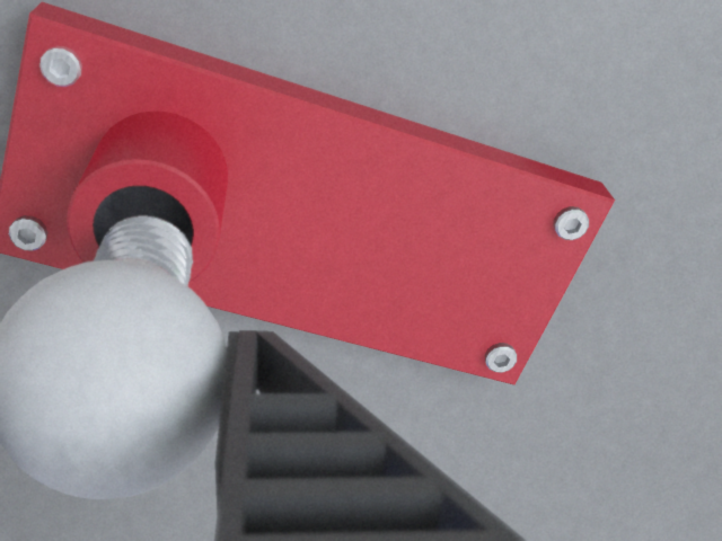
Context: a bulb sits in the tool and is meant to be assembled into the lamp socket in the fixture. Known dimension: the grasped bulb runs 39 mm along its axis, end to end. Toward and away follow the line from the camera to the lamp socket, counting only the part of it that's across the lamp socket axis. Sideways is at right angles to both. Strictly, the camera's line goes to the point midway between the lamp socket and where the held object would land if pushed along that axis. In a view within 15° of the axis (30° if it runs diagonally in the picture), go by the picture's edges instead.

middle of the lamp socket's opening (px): [143, 230]
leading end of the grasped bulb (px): [146, 254]
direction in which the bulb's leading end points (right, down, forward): [-0.07, -0.50, 0.86]
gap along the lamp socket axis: 2 mm
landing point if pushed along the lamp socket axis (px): [149, 245]
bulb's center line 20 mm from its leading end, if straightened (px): [121, 341]
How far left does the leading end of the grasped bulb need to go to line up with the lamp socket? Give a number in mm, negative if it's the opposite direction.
1
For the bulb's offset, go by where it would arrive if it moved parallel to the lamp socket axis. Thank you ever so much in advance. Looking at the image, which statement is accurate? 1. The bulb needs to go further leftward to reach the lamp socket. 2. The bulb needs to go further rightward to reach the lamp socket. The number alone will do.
1
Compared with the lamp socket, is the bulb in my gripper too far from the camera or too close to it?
It's too far from the camera.
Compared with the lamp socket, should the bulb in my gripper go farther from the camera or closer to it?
It should go closer to the camera.
